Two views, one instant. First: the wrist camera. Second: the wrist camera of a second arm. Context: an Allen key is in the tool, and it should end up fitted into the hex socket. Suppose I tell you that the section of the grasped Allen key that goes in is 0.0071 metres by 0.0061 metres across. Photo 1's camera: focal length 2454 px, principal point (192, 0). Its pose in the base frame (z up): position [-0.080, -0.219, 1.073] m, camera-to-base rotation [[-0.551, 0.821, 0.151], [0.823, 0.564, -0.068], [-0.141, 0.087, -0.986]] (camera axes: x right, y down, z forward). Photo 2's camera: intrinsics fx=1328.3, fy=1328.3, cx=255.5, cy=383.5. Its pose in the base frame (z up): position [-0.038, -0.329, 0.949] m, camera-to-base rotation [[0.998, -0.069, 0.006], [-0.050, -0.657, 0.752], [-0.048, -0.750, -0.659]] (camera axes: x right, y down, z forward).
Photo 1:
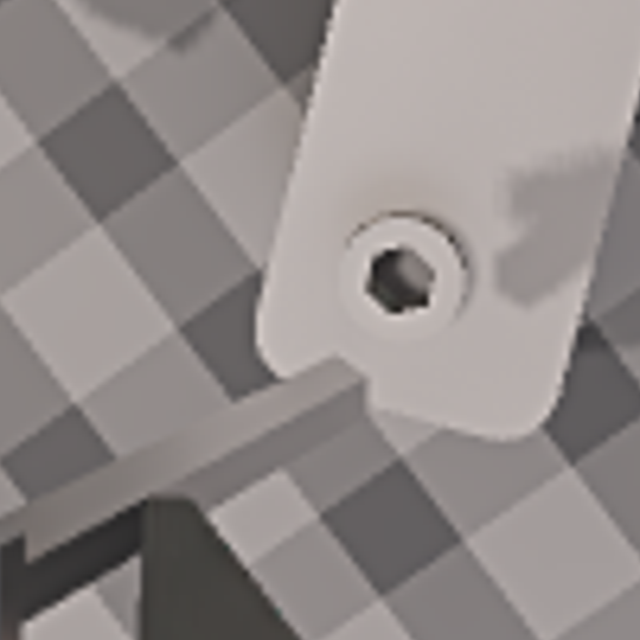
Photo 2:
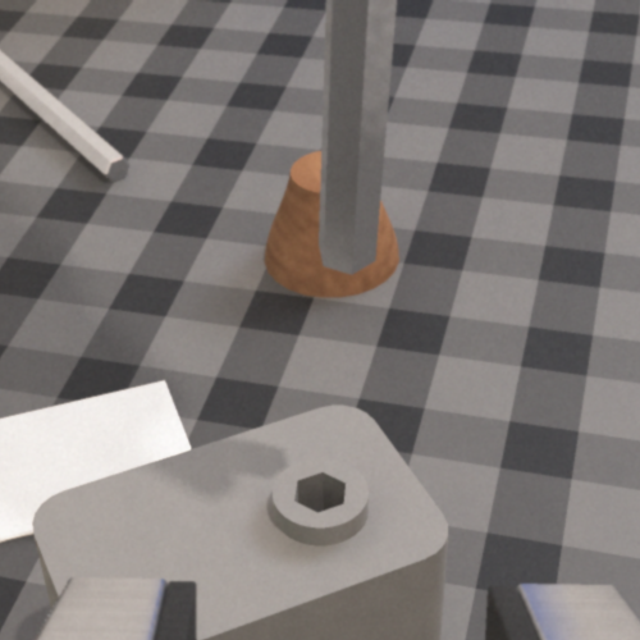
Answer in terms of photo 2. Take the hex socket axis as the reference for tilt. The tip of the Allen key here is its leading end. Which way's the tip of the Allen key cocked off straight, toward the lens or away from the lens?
Away

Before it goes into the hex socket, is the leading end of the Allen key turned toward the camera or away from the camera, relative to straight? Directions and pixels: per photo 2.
away

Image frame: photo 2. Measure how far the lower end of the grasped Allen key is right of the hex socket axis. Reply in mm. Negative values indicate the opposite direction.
4

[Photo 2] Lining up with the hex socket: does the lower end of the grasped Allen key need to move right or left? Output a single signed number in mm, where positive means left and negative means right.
4

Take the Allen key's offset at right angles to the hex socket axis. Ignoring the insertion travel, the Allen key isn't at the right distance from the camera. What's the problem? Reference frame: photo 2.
It's too close to the camera.

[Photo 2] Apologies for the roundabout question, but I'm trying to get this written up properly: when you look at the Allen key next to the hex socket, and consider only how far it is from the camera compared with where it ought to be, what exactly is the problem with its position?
It's too close to the camera

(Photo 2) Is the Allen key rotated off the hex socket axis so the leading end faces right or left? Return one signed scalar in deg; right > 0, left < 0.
-2.2

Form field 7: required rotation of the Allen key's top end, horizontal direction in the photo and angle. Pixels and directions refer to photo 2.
Left, 2.2°

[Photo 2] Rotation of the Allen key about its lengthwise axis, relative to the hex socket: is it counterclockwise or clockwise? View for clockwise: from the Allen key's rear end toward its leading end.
counterclockwise

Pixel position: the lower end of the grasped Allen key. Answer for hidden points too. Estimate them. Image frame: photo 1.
(335, 393)

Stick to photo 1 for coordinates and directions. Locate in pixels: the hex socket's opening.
(400, 279)

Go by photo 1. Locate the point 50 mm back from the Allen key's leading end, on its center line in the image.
(150, 493)

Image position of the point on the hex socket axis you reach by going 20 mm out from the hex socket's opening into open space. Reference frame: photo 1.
(389, 320)

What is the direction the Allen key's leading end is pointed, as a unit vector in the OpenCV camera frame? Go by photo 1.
[0.32, 0.01, 0.95]

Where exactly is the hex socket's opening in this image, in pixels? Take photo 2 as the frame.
(320, 492)

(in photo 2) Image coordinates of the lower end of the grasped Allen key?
(346, 254)

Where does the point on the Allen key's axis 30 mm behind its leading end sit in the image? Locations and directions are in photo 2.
(358, 47)

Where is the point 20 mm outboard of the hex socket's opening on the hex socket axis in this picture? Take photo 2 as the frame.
(317, 383)

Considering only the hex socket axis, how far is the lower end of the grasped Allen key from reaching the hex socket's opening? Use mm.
41 mm

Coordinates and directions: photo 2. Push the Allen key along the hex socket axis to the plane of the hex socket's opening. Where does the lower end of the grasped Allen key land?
(347, 499)

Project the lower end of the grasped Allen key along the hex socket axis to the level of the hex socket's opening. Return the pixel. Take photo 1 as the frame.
(368, 298)

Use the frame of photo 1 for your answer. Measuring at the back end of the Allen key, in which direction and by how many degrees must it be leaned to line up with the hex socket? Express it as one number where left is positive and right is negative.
-10.3°

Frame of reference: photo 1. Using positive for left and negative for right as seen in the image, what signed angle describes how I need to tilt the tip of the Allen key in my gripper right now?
10.3°
